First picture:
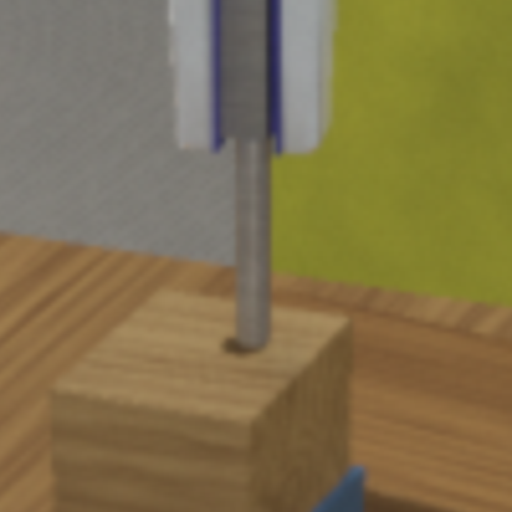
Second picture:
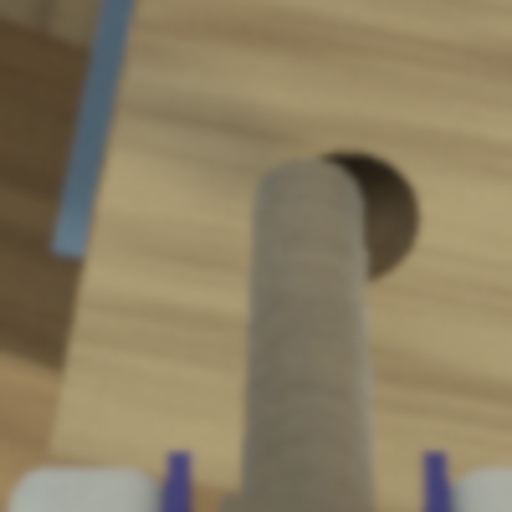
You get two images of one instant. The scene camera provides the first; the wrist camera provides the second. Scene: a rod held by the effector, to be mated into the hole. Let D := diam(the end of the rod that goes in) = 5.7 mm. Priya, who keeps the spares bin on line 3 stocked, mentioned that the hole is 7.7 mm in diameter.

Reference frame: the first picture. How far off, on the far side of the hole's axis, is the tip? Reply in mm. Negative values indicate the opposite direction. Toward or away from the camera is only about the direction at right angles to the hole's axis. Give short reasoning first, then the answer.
The first picture: tip at (253, 342), hole at (242, 345)
The second picture: tip at (307, 204), hole at (347, 218)
Let g be the gap along the axis, d the offset away from the first picture's camera, and s the offset to the right in the first picture
s ≈ 1.8 mm
In the first picture it looks 0.5 mm out along the axis: 0.91 g + 0.41 d = 0.5
In the second picture it looks -0.8 mm out along the axis: 0.41 g + 0.9 d + 0.16 s = -0.8
Solving: g = 1.4 mm, d = -1.8 mm
Answer: -1.8
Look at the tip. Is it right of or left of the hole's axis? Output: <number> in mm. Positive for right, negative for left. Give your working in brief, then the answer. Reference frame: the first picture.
Tip at (253, 342), hole at (242, 345)
Gap along the axis ≈ 1.4 mm
Pushed straight in, it lands at (253, 349)
Its miss has a component of 10.7 px right
Scale that way ≈ 6.02 px/mm
Offset = 10.7 / 6.02 = 1.8 mm
Answer: 1.8
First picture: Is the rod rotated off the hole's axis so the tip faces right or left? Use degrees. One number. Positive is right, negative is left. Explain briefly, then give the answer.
Tip at (253, 342)
50 mm back along its center line: (252, 54)
If it were straight, that would be at (252, 54)
The difference has a component of 0.0 px left
At about 6.33 px/mm, that's 0.0 / 6.33 = 0.0 mm
Its rear end leans asin(0.0 / 50) = 0° that way
Answer: 0
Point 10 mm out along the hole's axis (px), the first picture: (242, 290)
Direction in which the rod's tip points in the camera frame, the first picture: [0.09, 0.84, 0.53]
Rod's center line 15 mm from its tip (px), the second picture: (307, 336)
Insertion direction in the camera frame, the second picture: [0.00, -0.27, 0.96]
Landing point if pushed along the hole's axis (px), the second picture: (307, 193)
